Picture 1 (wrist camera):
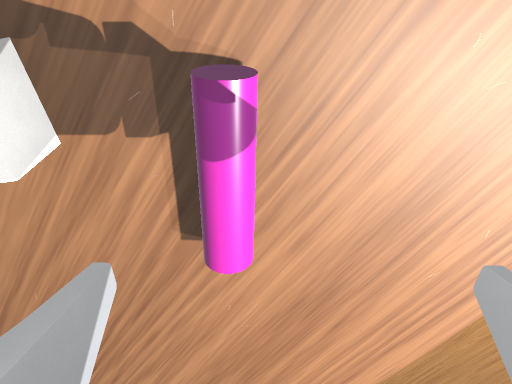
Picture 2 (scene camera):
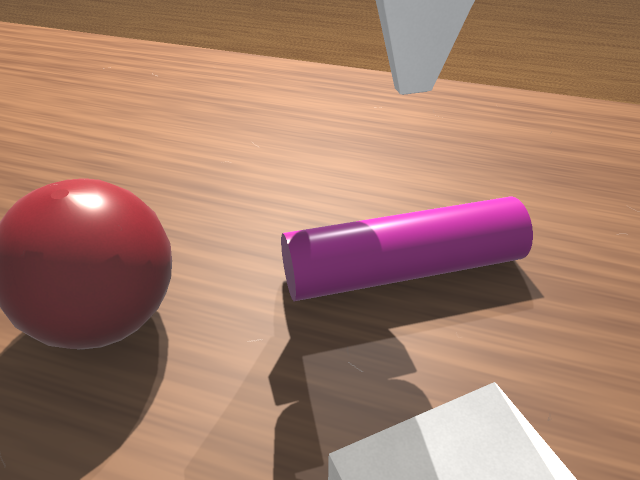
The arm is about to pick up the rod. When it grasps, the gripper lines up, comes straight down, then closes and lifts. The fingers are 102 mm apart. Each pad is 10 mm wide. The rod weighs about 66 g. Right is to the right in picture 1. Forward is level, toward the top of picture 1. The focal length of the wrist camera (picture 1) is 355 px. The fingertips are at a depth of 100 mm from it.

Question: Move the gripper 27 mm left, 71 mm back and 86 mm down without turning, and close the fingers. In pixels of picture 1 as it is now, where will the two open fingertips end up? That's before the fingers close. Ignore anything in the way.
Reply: [144, 256] and [316, 257]

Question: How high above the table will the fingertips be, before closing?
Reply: 17 mm

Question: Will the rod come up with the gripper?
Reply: Yes.

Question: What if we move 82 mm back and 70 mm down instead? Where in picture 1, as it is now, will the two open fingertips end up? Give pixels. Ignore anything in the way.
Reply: [187, 290] and [366, 291]
